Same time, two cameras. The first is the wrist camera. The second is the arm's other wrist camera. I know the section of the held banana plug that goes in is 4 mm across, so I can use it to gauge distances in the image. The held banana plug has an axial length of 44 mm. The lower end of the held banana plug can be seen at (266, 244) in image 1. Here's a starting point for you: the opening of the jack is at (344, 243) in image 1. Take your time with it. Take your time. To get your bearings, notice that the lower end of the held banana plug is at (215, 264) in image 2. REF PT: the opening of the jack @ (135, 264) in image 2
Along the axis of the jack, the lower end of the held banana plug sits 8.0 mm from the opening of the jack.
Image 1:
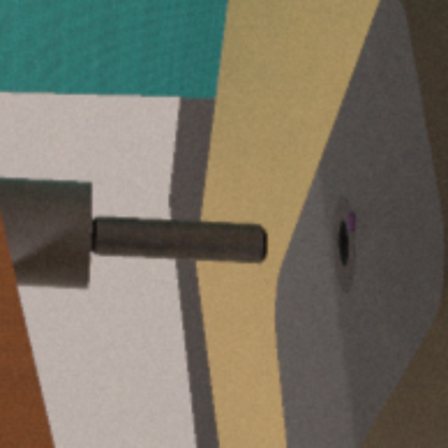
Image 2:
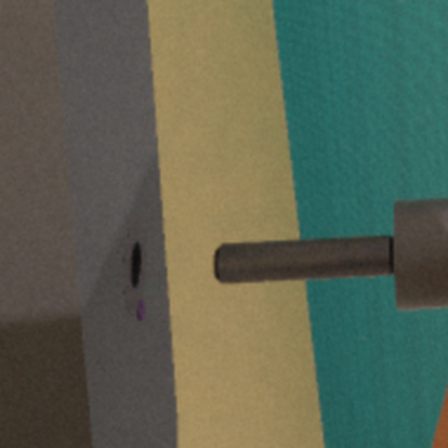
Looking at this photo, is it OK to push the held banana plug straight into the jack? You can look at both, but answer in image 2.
Yes. It's lined up and straight, so push it straight in.

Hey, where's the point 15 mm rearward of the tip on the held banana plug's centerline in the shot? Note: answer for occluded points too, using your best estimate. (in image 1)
(119, 236)

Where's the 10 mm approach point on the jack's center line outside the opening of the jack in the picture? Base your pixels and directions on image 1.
(246, 240)

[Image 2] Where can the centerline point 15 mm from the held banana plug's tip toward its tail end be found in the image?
(366, 256)

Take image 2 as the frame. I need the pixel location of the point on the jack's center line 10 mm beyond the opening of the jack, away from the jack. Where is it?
(236, 262)

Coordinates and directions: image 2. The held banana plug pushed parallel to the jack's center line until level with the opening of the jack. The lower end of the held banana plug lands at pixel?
(134, 265)

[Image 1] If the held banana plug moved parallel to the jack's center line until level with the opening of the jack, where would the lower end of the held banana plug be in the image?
(344, 246)
